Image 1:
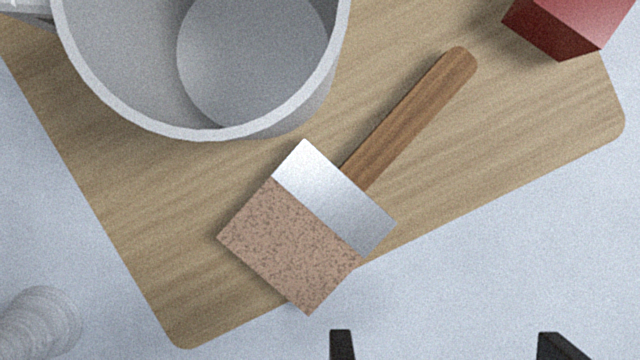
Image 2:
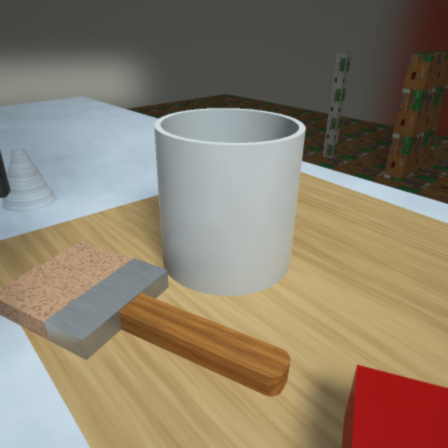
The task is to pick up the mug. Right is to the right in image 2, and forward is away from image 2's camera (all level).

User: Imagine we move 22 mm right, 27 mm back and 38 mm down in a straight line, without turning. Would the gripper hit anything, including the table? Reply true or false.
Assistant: false
